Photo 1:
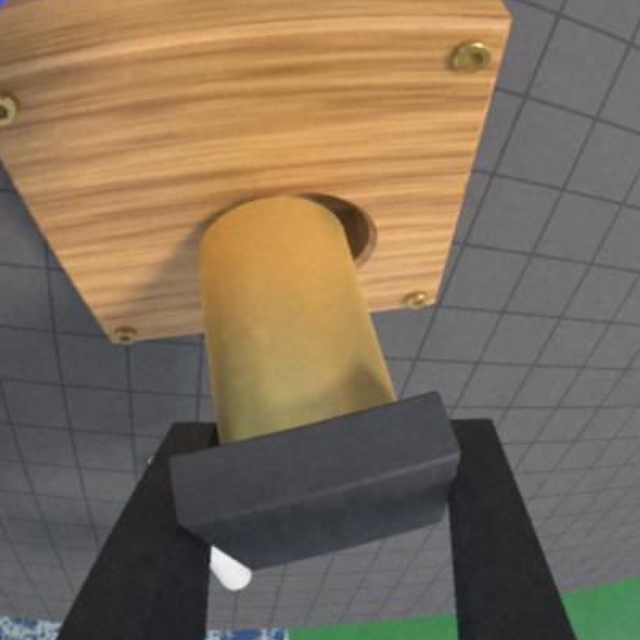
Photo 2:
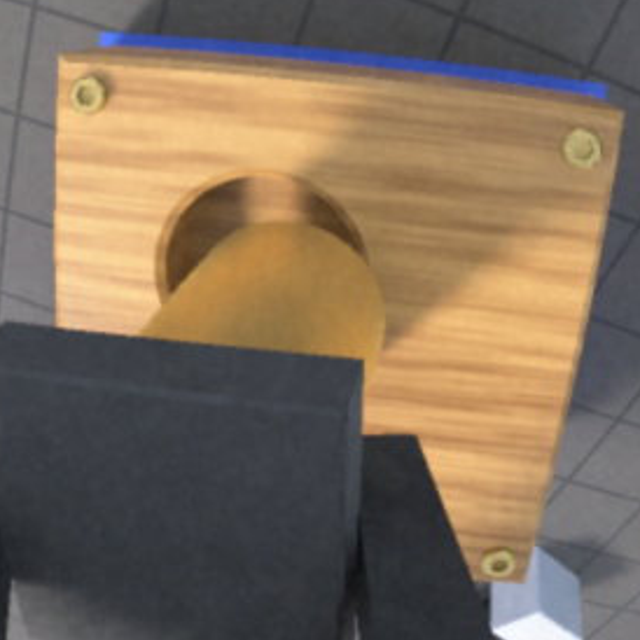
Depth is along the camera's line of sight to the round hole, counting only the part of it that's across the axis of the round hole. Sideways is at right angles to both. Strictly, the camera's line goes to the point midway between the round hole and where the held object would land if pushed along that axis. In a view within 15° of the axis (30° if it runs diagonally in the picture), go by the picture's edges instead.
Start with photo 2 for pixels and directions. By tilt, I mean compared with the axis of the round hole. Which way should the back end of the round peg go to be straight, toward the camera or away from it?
Toward the camera, by 6°.

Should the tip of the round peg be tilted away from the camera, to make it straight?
Yes

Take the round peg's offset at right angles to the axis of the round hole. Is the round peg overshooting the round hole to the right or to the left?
right

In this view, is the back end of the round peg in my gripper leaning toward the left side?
Yes

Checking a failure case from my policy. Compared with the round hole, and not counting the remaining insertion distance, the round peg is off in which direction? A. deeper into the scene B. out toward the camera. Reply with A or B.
A

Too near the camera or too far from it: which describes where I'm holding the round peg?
Too far from it.

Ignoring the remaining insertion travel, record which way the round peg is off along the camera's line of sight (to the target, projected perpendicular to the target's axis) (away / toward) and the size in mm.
Away, 1.7 mm
